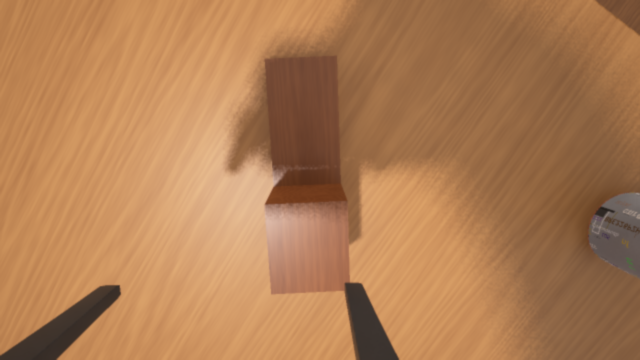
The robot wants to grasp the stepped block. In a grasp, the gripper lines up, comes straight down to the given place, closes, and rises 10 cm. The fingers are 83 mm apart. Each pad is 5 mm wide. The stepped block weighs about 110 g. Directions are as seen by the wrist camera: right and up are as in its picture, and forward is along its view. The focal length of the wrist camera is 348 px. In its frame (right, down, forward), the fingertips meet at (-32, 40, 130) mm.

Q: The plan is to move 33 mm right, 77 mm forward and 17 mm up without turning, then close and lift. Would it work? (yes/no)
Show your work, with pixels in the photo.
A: Open fingertips: (251, 220) and (391, 219)
Their height above the table: 38 mm
Way in: clear.
The fingers overlap it by 20 mm from their tips.
Width at the pads: 44 mm
Once gripped, the pads press on it head-on.
Weight: about 110 g
Center of mass: (307, 202), 7 mm horizontally from the middle of where it's gripped
The pads can hold that.
Answer: yes

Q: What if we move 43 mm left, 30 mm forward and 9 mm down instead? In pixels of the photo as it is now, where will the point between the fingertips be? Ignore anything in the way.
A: (155, 286)
